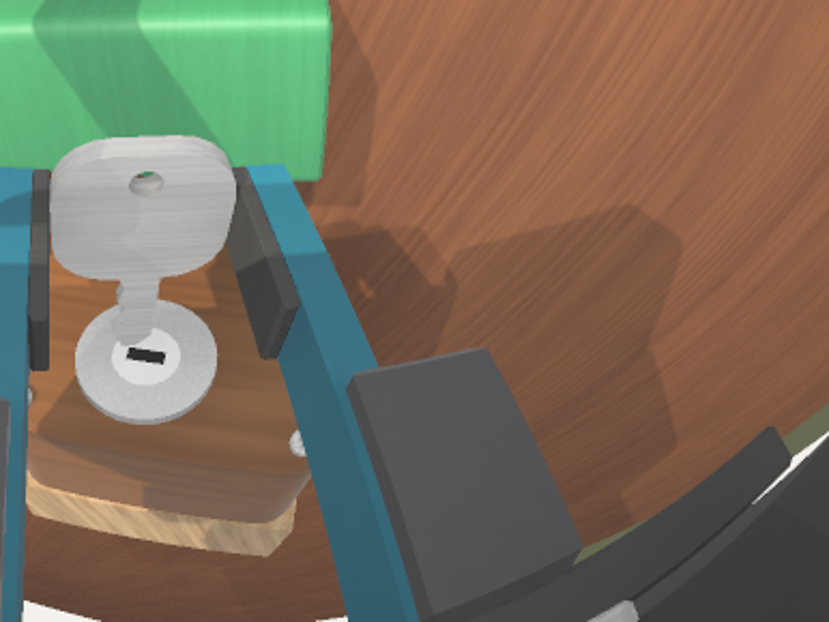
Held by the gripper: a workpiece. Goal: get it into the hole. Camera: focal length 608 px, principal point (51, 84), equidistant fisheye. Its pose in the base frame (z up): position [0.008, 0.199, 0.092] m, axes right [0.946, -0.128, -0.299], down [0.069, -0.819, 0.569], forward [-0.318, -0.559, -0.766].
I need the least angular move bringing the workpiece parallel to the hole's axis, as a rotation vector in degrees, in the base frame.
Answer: [1, 0, 5]
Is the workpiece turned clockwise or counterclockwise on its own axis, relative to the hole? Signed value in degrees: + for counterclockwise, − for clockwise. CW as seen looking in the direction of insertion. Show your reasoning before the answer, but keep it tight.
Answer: Across its tip, its midline runs from (121, 340) to (133, 339)
Matched to the hole, that would run from (121, 338) to (133, 341)
So it's rolled about 18° counterclockwise
So: 18
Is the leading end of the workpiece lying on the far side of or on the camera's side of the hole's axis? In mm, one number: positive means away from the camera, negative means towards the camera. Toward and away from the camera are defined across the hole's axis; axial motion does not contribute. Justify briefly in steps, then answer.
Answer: Tip at (127, 340), hole at (146, 355)
Gap along the axis ≈ 16.1 mm
Pushed straight in, it lands at (130, 384)
Its miss has a component of 28.0 px towards the camera
Scale that way ≈ 4.68 px/mm
Offset = 28.0 / 4.68 = 6.0 mm
So: -6.0
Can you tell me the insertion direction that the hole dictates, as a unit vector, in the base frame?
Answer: [0.00, -1.00, 0.00]
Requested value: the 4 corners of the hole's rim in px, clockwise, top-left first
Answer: (129, 347), (166, 352), (163, 364), (125, 358)
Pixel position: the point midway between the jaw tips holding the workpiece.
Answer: (138, 197)
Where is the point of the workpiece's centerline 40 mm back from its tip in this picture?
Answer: (146, 151)
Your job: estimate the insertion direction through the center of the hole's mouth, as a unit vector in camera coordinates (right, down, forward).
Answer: [0.13, 0.82, 0.56]
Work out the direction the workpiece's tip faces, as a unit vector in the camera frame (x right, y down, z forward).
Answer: [0.03, 0.82, 0.57]
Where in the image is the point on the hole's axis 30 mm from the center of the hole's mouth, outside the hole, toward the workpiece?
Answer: (143, 256)
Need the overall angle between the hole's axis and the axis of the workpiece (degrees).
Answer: 5 degrees
